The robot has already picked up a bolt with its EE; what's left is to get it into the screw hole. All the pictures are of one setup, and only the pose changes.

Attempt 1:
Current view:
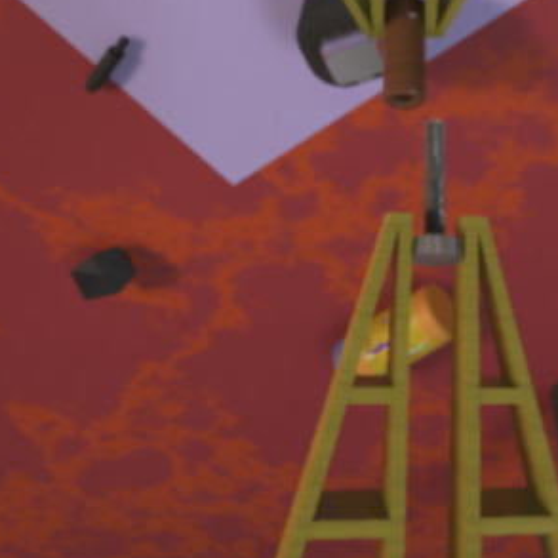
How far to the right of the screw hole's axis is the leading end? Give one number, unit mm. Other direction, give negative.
+6

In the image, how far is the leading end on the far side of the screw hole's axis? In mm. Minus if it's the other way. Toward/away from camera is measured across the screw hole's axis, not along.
+1

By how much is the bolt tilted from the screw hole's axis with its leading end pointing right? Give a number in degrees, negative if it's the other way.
+1.1
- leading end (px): (434, 123)
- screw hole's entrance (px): (404, 101)
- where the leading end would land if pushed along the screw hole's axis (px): (434, 102)

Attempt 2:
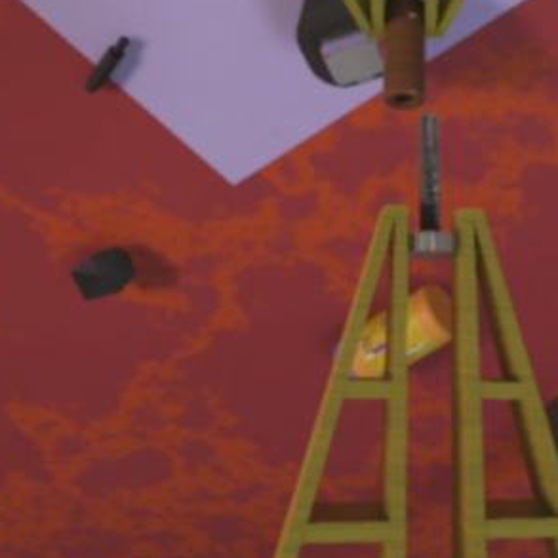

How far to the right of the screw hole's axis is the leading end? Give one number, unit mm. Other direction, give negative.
+5

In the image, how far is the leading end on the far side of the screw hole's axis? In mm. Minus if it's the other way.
-2

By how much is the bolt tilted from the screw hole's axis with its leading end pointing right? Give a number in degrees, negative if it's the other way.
+0.2
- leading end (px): (428, 116)
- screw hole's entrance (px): (404, 101)
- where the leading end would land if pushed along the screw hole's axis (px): (428, 97)
